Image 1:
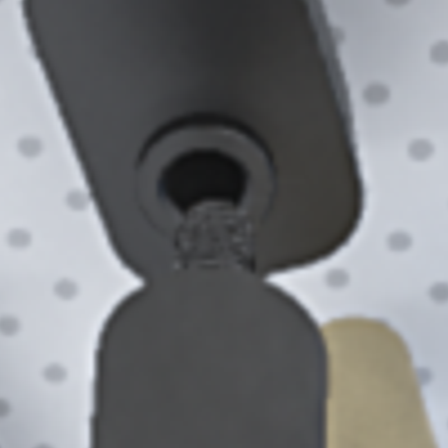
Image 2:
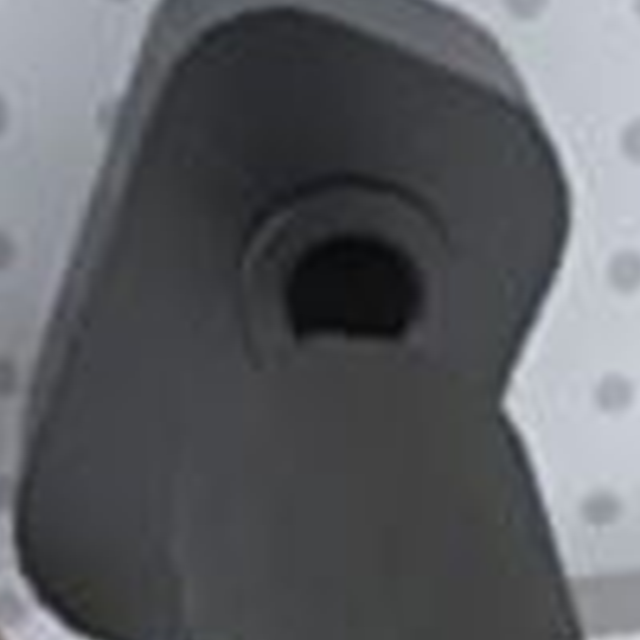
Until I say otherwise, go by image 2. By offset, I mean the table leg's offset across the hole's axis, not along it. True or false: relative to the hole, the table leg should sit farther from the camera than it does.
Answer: False
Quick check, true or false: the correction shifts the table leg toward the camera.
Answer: True
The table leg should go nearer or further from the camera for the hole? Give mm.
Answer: Nearer, 1 mm.
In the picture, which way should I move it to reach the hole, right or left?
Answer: right
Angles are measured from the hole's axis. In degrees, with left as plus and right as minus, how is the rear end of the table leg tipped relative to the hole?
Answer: -2°
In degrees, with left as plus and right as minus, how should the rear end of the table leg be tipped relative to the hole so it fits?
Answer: +2°
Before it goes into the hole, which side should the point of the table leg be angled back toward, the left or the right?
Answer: It should be angled back toward the right.
